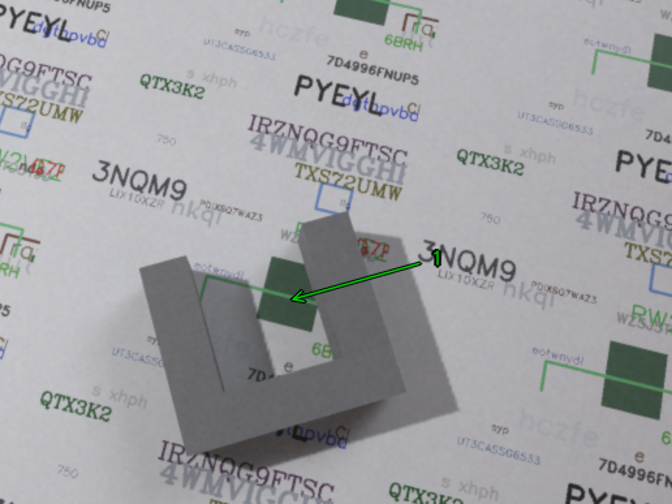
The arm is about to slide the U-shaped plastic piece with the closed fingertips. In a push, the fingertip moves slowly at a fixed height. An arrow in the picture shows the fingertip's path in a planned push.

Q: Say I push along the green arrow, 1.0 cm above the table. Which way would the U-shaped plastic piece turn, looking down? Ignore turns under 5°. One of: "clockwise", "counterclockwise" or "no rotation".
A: counterclockwise

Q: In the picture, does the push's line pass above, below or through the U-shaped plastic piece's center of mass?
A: Above it

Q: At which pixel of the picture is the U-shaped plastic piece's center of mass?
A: [273, 349]

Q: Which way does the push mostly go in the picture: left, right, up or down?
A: left

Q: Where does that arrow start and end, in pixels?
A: From [419, 263] to [293, 299]
